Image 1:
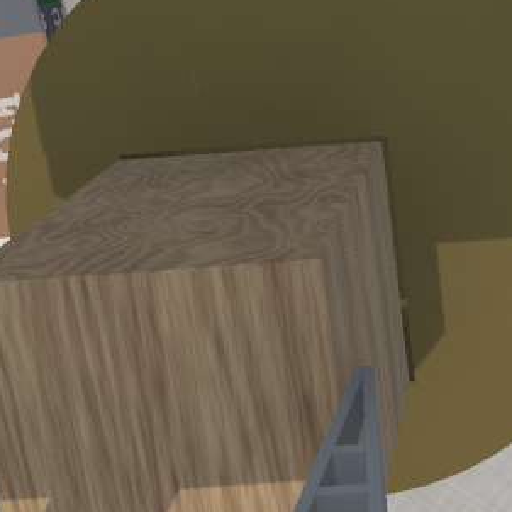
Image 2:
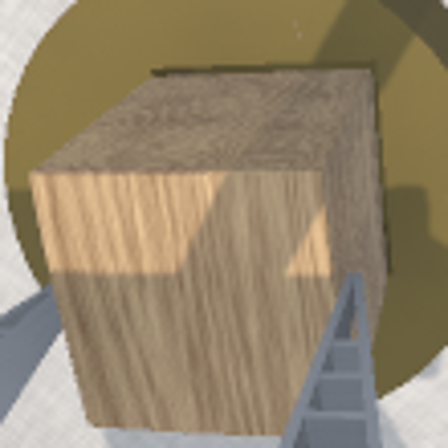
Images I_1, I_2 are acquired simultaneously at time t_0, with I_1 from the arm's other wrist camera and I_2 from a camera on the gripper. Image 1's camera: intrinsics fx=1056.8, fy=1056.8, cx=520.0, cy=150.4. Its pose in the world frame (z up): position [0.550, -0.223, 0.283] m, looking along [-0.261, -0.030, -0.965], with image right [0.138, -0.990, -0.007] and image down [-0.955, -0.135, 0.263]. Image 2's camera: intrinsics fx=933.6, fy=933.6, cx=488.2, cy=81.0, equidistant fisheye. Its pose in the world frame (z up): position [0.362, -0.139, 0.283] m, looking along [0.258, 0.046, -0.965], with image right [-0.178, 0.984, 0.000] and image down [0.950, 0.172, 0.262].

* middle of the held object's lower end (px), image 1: (268, 273)
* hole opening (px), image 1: (271, 271)
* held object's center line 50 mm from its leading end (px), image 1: (201, 381)
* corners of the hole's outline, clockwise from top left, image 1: (118, 154), (387, 135), (415, 381), (163, 398)
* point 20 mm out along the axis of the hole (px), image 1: (248, 308)
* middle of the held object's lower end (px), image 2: (270, 180)
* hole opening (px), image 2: (272, 174)
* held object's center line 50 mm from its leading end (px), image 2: (217, 267)
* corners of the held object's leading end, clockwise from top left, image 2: (152, 76), (371, 68), (387, 278), (182, 278)
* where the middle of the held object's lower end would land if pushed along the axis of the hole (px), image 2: (272, 176)
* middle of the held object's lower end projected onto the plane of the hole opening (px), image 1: (271, 269)
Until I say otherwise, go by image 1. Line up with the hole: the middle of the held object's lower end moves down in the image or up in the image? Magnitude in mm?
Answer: down, 0.5 mm
